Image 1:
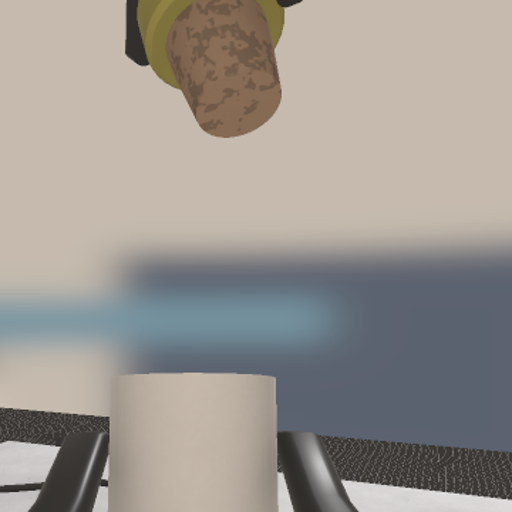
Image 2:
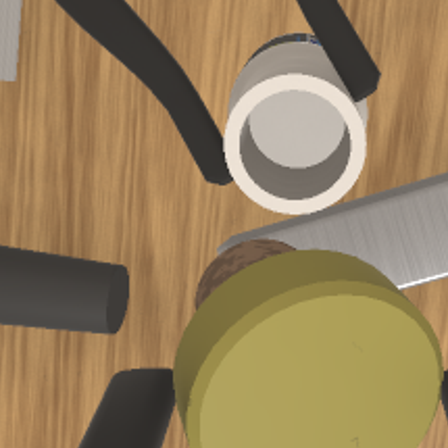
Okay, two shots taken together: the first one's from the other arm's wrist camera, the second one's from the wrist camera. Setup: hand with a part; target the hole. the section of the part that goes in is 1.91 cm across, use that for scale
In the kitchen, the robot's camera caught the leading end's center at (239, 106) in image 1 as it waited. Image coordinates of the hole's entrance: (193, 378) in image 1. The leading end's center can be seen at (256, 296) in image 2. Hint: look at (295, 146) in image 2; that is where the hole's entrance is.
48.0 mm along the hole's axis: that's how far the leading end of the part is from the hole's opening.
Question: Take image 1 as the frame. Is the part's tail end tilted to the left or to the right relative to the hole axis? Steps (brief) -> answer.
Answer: Leading end at (239, 106)
20 mm back along its center line: (211, 25)
If it were straight, that would be at (237, 3)
The difference has a component of 25.7 px to the left
At about 5.42 px/mm, that's 25.7 / 5.42 = 4.7 mm
Its tail end leans asin(4.7 / 20) = 14° that way, so its leading end points to the right
=> left

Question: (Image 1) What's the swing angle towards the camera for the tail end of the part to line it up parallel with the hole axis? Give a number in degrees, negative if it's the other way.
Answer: +13

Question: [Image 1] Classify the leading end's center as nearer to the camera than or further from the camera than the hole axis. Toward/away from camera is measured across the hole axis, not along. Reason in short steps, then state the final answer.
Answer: Image 1: leading end at (239, 106), hole at (193, 378)
Image 2: leading end at (256, 296), hole at (295, 146)
Let g be the gap along the axis, d the offset away from image 1's camera, and s the offset to the right in image 1
s ≈ 7.8 mm
In image 1 it looks 47.6 mm out along the axis: 1.0 g - 0.06 d = 47.6
In image 2 it looks 19.0 mm out along the axis: 0.21 g + 0.8 d + 0.56 s = 19.0
Solving: g = 47.9 mm, d = 5.7 mm
=> further
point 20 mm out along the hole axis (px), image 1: (193, 252)
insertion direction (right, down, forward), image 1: [0.00, 0.99, -0.15]
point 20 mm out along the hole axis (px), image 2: (292, 173)
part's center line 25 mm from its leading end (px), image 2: (321, 405)
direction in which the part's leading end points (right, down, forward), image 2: [-0.32, -0.38, 0.87]
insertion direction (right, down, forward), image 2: [-0.01, -0.33, 0.94]
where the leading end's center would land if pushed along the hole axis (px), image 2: (273, 194)
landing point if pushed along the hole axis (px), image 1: (242, 380)
